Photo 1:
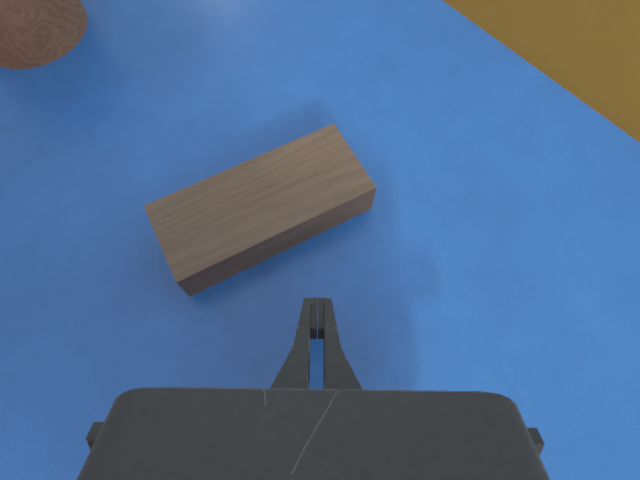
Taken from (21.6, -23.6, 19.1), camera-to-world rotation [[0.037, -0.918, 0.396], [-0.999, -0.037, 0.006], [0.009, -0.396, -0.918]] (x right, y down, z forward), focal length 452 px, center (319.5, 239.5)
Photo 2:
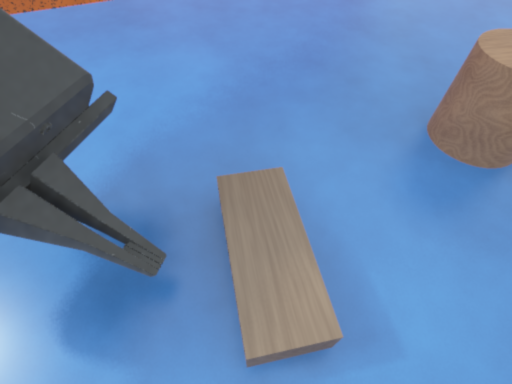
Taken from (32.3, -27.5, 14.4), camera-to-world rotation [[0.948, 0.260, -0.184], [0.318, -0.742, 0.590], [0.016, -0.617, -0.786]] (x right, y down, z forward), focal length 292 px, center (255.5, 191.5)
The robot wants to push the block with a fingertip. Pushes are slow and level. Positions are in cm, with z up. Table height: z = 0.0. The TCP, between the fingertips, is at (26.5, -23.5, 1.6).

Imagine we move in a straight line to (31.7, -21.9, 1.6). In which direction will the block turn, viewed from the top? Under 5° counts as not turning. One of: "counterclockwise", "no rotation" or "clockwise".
counterclockwise
